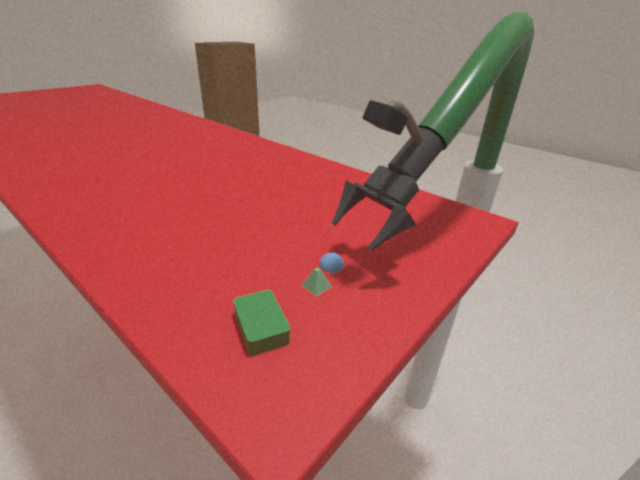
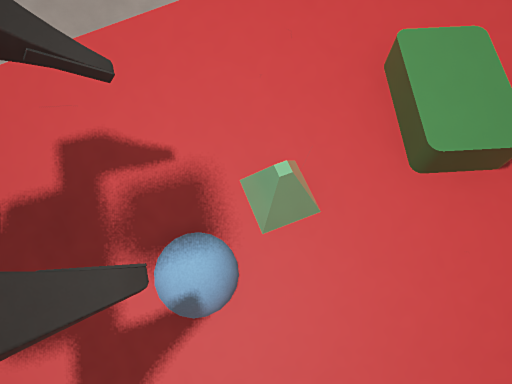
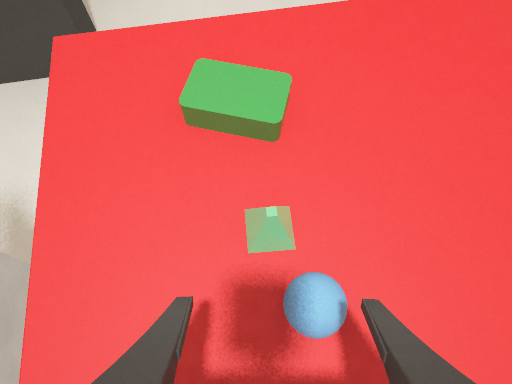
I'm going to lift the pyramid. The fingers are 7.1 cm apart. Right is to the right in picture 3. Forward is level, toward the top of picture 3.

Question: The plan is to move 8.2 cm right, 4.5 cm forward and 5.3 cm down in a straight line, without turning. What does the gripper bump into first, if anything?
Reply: Nothing
